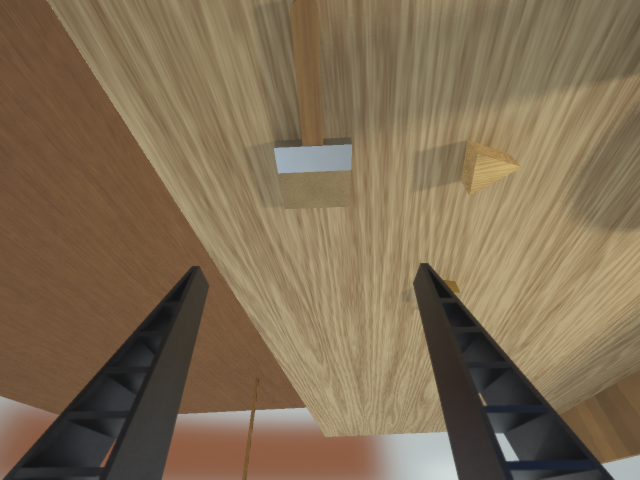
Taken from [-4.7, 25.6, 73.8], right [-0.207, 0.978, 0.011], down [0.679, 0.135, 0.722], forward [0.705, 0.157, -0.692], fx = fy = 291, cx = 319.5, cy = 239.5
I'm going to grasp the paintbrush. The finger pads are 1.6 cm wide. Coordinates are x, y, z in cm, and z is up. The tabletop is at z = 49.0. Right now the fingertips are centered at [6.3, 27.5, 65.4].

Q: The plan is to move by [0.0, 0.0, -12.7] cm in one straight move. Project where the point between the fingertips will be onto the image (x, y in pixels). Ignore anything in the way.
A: [312, 143]

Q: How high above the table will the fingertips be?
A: 3.7 cm

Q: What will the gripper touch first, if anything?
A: Nothing
